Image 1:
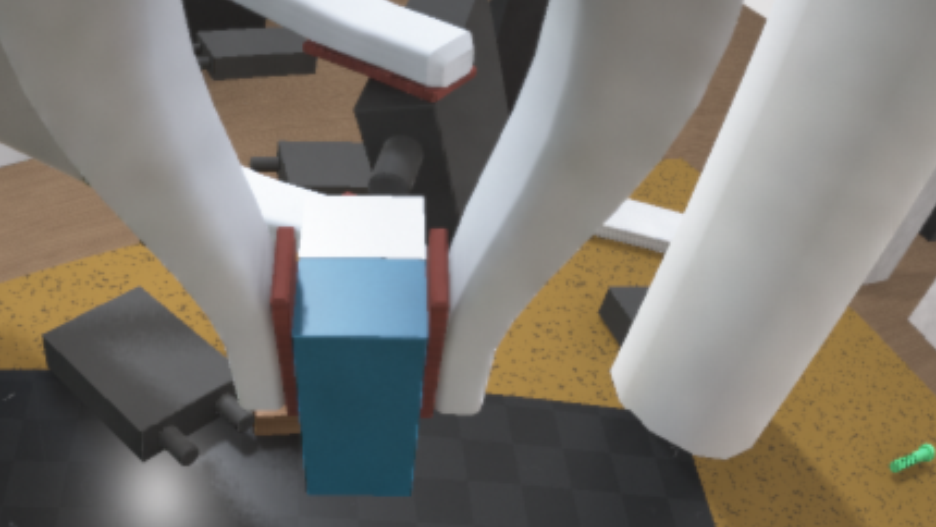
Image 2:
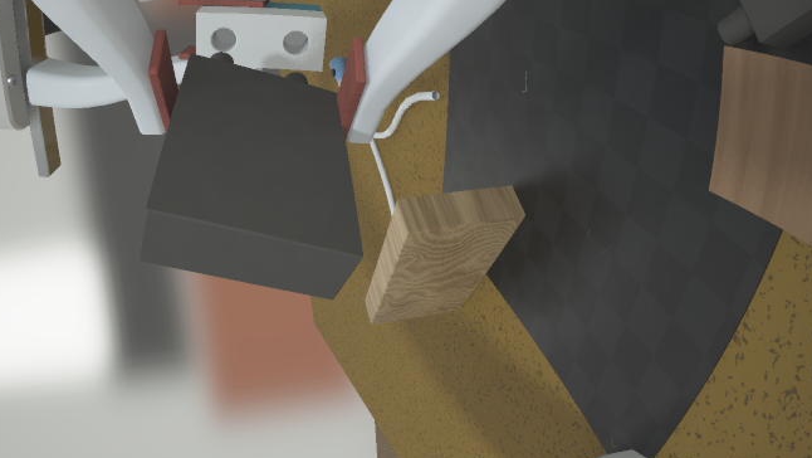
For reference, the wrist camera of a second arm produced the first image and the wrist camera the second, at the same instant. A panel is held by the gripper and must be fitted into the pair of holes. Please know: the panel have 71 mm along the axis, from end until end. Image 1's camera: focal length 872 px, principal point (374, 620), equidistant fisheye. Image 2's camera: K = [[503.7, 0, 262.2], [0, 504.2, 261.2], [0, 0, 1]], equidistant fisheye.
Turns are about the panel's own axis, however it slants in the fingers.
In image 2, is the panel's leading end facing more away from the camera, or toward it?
Away
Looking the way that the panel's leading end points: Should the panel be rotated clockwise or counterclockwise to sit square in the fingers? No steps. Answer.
Counterclockwise
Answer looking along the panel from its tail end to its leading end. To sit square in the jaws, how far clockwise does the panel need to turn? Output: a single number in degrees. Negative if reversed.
-14.7
